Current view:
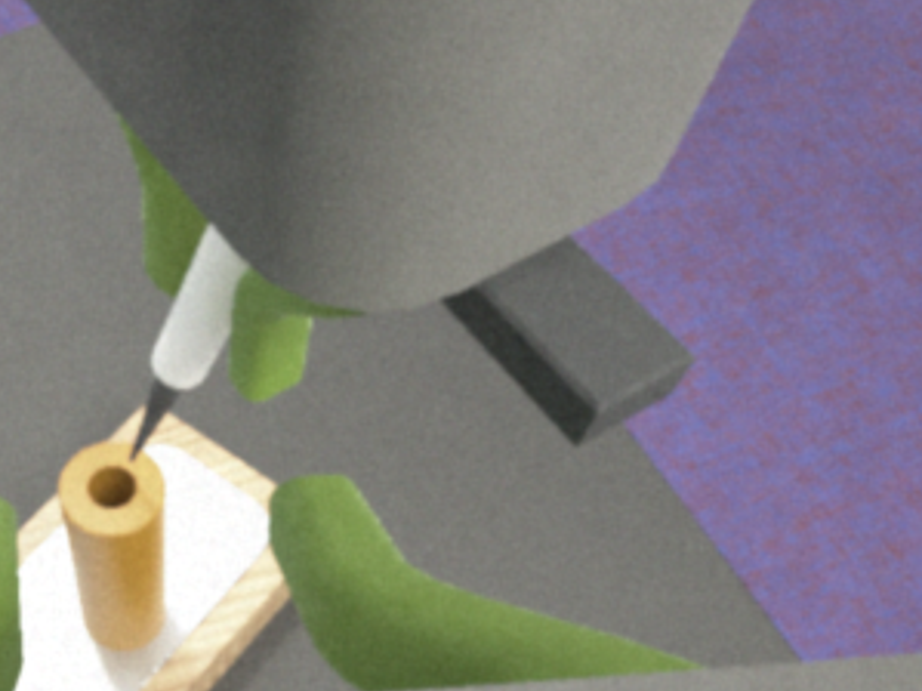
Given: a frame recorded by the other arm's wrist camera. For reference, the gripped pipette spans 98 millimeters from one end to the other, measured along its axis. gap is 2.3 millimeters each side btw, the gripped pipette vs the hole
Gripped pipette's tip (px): (131, 459)
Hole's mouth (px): (112, 487)
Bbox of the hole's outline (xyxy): [86, 465, 137, 509]
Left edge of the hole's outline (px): (86, 489)
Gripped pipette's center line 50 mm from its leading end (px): (179, 363)
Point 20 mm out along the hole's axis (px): (107, 435)
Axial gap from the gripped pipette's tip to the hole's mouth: 7.2 mm
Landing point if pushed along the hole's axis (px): (132, 477)
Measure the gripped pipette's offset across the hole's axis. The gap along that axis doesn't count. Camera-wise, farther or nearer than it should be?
Farther
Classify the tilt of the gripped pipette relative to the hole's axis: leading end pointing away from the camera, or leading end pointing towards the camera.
Away
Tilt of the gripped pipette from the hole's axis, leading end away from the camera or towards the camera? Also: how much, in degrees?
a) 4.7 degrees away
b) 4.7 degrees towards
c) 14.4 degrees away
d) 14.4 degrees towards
c
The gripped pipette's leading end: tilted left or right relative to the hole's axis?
Left
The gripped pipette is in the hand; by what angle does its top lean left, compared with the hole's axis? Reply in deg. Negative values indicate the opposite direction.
-9.9
